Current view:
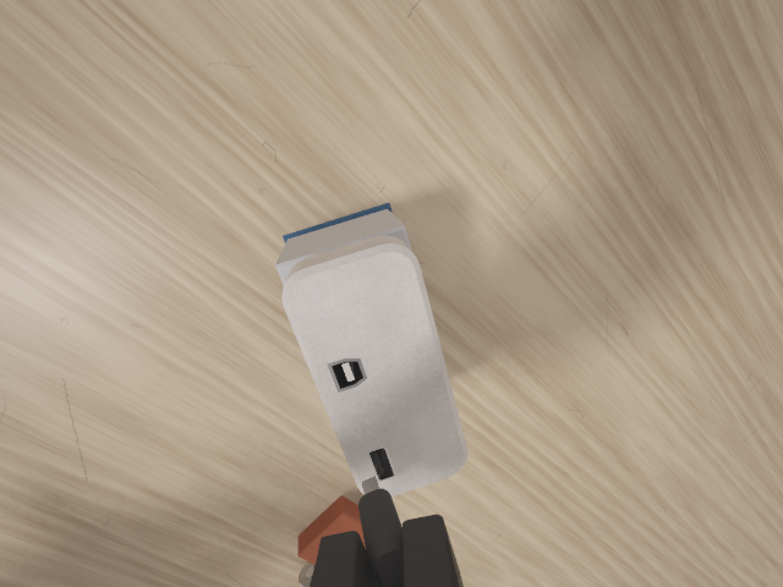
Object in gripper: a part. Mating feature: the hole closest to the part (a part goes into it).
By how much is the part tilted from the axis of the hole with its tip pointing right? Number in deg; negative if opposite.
-4
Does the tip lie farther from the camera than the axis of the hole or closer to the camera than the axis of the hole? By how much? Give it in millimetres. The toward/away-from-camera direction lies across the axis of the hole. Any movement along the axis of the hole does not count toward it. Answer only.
Farther, 1.9 mm
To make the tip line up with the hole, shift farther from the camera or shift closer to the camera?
Closer
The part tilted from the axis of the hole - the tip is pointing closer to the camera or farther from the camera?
Farther
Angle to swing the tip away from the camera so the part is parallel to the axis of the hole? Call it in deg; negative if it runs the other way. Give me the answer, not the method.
-19
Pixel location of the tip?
(374, 496)
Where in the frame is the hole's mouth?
(381, 464)
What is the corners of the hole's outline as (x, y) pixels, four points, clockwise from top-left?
(368, 452), (384, 447), (394, 475), (379, 480)
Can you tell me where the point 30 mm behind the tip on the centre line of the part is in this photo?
(391, 560)
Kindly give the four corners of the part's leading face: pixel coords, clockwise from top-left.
(361, 481), (375, 475), (387, 511), (373, 517)
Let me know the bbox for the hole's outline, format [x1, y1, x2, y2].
[368, 447, 394, 480]
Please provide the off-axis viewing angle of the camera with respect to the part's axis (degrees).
28°
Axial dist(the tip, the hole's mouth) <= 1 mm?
No
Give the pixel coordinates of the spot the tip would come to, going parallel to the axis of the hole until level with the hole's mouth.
(371, 470)
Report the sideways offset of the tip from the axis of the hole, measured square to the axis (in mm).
4.3 mm
